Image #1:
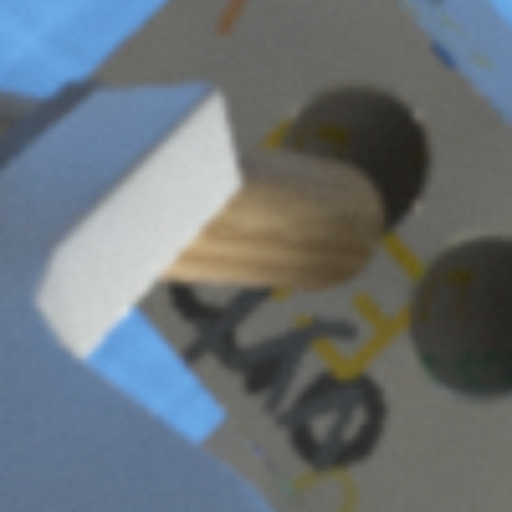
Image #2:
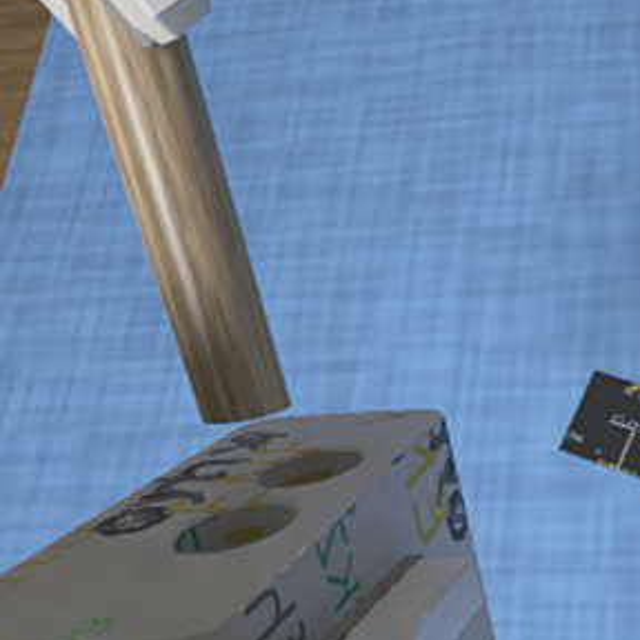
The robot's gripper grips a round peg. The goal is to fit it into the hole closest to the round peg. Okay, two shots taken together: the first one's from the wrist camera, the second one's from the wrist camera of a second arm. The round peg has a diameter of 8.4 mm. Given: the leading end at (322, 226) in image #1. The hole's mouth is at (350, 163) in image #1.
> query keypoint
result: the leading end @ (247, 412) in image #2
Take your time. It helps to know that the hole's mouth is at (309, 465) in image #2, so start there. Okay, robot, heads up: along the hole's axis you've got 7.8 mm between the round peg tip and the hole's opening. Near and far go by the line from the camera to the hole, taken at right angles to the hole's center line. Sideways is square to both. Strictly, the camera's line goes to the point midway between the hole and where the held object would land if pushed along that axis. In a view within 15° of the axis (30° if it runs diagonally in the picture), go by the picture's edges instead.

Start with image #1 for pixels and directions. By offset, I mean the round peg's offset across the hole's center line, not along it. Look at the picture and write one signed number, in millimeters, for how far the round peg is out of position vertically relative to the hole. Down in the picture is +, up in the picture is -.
+4 mm
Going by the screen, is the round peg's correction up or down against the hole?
The correction is up on the screen.
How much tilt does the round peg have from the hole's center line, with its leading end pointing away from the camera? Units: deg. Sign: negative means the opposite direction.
-4
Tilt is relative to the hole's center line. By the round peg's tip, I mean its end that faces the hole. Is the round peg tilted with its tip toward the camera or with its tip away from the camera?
It's tilted 4° with its tip toward the camera.
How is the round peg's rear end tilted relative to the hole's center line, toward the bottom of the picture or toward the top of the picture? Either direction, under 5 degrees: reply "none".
none
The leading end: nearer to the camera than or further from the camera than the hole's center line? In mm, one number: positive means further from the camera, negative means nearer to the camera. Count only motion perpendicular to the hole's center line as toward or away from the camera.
-2
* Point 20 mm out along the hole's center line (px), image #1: (219, 141)
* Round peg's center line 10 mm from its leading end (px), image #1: (245, 214)
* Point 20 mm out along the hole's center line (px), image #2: (253, 282)
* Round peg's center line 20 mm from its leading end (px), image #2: (185, 206)
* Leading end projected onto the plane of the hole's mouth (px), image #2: (271, 482)
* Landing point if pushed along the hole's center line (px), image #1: (367, 230)
